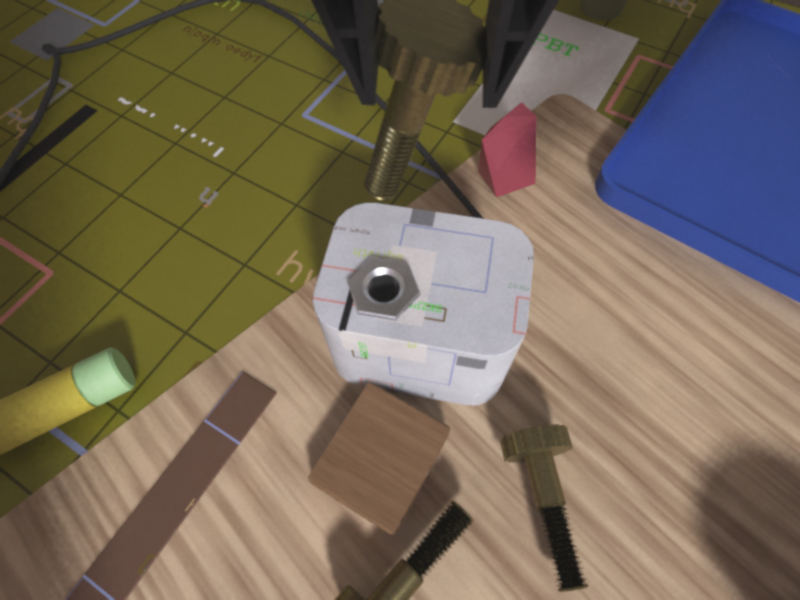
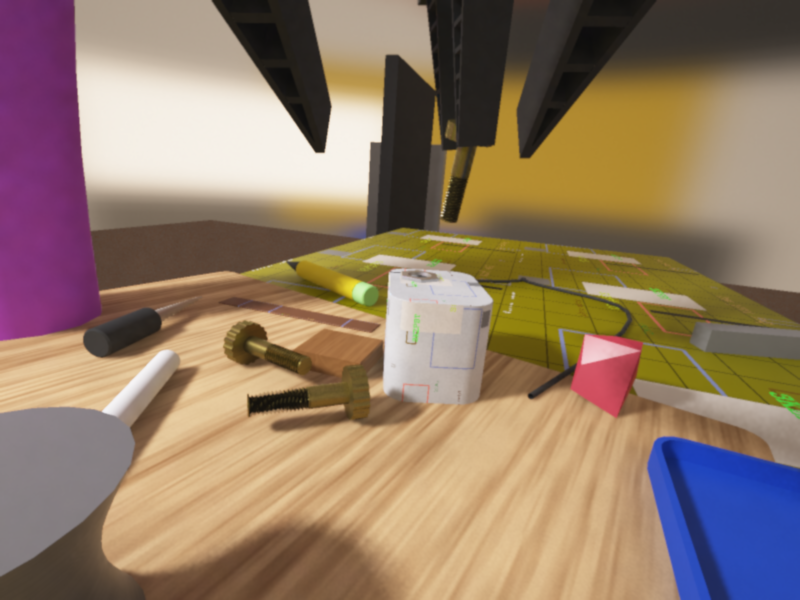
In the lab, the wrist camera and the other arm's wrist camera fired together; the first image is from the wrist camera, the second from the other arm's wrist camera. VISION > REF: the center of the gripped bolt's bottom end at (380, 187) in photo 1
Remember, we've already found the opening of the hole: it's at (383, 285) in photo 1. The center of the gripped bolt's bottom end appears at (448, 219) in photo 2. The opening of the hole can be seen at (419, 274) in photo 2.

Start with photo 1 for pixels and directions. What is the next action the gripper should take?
Swing the gripped bolt's upper end 16 degrees left, pivoting on its tip. Shift the gripped bolt 1.6 mm left and 13.8 mm towards the camera. Then guide it straight in.
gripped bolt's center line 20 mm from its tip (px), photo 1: (399, 133)
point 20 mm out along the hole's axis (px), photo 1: (380, 251)
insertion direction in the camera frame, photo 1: [0.02, 0.46, 0.89]
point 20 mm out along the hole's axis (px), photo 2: (422, 239)
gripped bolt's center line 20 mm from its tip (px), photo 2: (457, 184)
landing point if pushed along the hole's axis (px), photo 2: (442, 275)
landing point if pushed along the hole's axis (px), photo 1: (385, 249)
